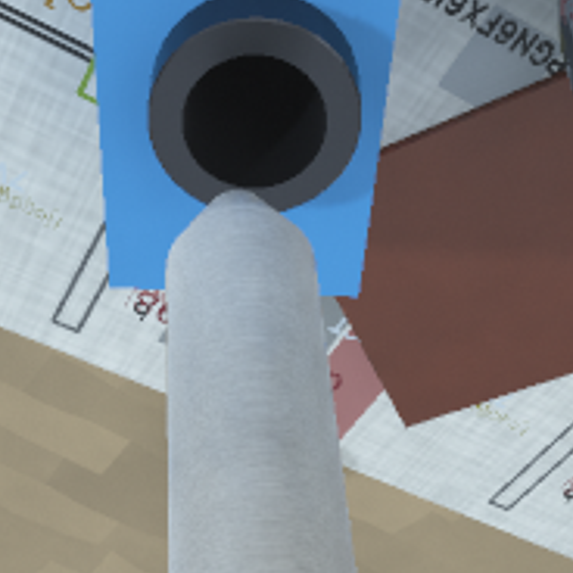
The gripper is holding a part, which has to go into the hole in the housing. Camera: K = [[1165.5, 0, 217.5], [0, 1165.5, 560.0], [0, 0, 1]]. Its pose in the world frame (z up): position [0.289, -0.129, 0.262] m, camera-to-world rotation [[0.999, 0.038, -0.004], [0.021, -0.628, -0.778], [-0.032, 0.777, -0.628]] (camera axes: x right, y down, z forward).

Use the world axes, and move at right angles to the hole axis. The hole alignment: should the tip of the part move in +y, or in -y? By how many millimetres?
2.0 mm +y
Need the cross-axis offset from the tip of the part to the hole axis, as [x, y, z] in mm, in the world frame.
[2.6, 2.0, 0.0]
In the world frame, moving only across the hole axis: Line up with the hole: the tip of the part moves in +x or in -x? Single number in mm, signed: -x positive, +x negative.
-2.6
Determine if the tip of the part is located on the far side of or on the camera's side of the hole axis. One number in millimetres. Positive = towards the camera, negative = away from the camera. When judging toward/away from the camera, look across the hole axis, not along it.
-1.9
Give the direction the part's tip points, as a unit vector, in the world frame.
[-0.07, 0.03, -1.00]
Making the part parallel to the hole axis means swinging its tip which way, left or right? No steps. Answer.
Right
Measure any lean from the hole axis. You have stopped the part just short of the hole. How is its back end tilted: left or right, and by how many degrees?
Right, 4°
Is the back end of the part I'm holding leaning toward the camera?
No.
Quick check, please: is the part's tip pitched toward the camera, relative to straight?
Yes
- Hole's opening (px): (254, 124)
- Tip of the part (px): (236, 215)
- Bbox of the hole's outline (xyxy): [182, 54, 327, 188]
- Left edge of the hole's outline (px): (181, 122)
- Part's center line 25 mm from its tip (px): (243, 313)
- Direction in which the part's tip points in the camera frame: [-0.03, -0.80, 0.60]
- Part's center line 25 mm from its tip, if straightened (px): (233, 309)
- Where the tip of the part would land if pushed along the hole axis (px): (239, 134)
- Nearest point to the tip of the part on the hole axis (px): (252, 205)
